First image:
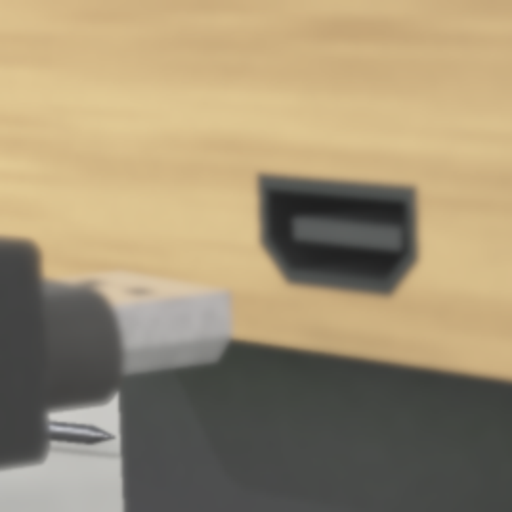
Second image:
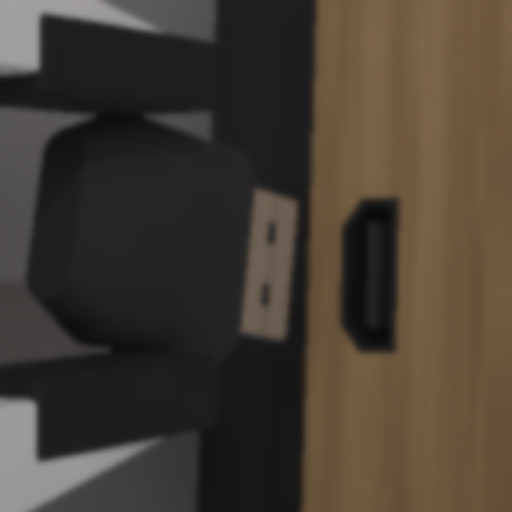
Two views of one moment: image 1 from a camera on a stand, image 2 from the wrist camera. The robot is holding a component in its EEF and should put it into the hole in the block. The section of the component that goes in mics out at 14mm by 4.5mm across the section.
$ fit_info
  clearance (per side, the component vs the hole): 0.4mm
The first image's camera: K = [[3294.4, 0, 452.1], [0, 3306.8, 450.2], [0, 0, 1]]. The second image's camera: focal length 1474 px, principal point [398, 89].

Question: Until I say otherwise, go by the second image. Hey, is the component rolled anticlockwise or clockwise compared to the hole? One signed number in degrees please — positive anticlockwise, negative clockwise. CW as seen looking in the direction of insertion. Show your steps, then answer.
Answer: Across its tip, its midline runs from [267, 339] to [280, 203]
Matched to the hole, that would run from [267, 339] to [280, 203]
So it's rolled about 0°
So: 0
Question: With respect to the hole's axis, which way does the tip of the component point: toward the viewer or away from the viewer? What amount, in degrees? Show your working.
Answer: If it were straight, the component would be seen about 34° from end-on
It's seen about 36° from end-on
Its rear end leans 36 - 34 = 2° away from the viewer, so its tip points toward the viewer
So: Toward, 2°
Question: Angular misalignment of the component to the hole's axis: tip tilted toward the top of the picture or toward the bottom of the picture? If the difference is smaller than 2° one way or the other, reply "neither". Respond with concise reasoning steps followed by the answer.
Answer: Tip at [274, 270]
30 mm back along its center line: [74, 217]
If it were straight, that would be at [76, 257]
The difference has a component of 39.1 px toward the top of the picture
At about 11.81 px/mm, that's 39.1 / 11.81 = 3.3 mm
Its rear end leans asin(3.3 / 30) = 6° that way, so its tip points toward the bottom of the picture
So: Down
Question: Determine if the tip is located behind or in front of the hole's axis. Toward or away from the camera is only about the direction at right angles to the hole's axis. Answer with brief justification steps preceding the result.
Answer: The second image: tip at [274, 270], hole at [369, 274]
The first image: tip at [179, 316], hole at [336, 234]
Let g be the gap along the axis, d the offset away from the second image's camera, and s the offset downward in the second image
s ≈ 0.2 mm
In the second image it looks 9.7 mm out along the axis: 0.51 g + 0.86 d = 9.7
In the first image it looks 10.3 mm out along the axis: 0.79 g + 0.11 d - 0.6 s = 10.3
Solving: g = 12.7 mm, d = 3.8 mm
So: Behind
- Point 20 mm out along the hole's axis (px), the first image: [74, 264]
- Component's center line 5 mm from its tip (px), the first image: [107, 325]
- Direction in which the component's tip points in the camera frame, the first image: [0.83, -0.13, 0.54]
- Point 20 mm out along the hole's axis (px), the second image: [264, 267]
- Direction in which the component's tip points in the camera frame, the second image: [0.50, 0.25, 0.83]
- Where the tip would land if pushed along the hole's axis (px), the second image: [338, 274]
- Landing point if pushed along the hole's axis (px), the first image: [338, 296]
